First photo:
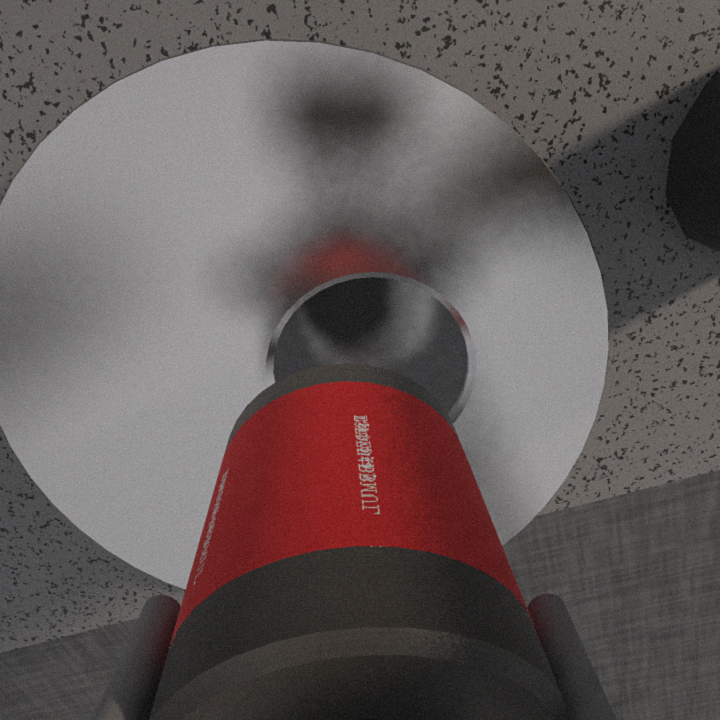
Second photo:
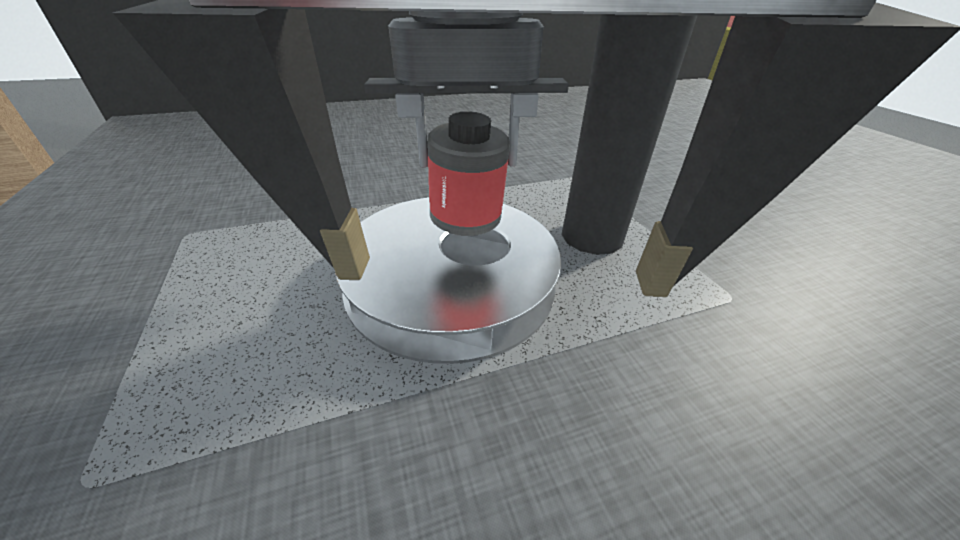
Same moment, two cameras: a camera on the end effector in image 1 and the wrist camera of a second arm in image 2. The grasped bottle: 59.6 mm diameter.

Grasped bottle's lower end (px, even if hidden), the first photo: (343, 461)
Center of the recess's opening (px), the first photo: (371, 374)
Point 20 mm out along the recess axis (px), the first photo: (375, 407)
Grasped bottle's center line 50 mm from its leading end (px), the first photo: (354, 648)
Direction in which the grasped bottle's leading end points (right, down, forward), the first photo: [-0.06, -0.46, 0.89]
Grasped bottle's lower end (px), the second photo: (465, 216)
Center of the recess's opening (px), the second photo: (474, 243)
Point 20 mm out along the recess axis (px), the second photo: (475, 224)
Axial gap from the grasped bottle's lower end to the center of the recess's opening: 33.0 mm
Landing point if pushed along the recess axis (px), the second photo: (465, 248)
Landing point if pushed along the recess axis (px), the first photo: (344, 398)

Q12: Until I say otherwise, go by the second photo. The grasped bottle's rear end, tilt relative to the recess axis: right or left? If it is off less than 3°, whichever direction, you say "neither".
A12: neither

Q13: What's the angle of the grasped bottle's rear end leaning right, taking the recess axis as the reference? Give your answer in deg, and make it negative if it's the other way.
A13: 2

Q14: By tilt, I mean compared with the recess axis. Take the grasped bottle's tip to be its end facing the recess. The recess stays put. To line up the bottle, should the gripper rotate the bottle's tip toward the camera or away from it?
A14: Rotate the tip 2° toward the camera.

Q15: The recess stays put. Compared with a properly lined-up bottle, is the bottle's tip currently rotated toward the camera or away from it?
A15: The tip is rotated 2° away from the camera.

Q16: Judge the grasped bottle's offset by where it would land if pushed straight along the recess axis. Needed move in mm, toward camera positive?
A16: -8.6 mm
